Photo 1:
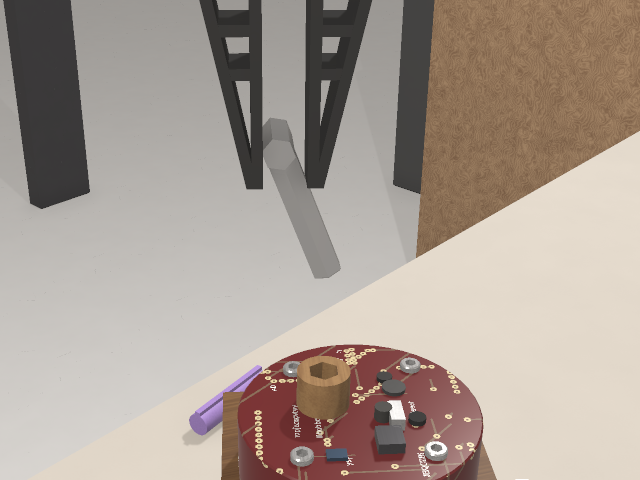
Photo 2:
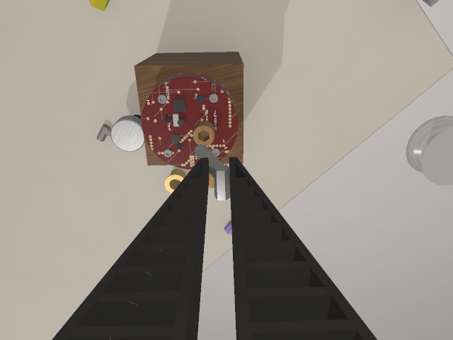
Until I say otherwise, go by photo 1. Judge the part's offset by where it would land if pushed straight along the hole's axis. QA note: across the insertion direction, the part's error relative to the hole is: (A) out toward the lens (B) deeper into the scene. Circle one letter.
A
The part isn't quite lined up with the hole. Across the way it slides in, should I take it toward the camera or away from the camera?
away
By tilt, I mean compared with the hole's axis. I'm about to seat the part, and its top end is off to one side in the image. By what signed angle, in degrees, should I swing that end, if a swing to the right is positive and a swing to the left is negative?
21°
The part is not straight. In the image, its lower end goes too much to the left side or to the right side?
right
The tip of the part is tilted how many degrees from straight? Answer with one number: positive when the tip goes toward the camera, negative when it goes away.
-2°
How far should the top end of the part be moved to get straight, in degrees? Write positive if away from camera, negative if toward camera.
+2°
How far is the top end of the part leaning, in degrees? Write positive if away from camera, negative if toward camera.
-2°
